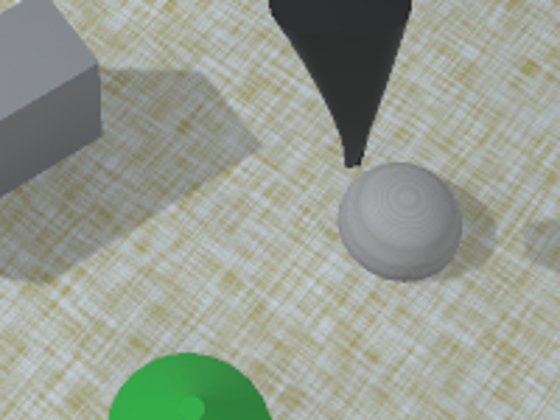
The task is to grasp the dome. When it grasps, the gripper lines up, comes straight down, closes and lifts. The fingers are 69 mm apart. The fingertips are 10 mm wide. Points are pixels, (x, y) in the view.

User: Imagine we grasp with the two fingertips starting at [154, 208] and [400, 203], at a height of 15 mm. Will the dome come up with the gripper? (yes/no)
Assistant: no
